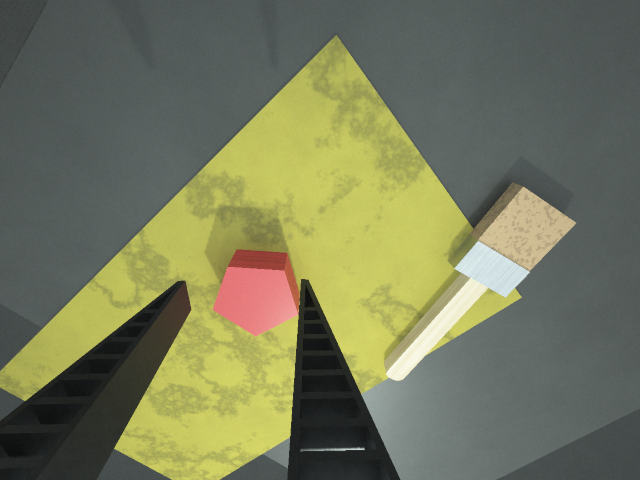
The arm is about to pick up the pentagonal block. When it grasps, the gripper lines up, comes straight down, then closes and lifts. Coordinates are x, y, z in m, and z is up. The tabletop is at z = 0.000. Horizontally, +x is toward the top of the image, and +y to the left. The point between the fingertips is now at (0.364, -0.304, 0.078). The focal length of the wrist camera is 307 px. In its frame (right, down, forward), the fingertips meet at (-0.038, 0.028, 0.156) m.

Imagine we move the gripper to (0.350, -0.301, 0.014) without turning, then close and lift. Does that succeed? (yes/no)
yes

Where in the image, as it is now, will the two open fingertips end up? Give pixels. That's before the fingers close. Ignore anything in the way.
(221, 260) and (300, 259)

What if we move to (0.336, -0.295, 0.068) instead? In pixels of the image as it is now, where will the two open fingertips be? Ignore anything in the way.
(187, 326) and (287, 324)

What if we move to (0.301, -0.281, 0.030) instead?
(195, 329) and (274, 328)

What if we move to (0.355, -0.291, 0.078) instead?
(165, 310) and (276, 308)

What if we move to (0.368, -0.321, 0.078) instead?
(221, 288) and (335, 286)
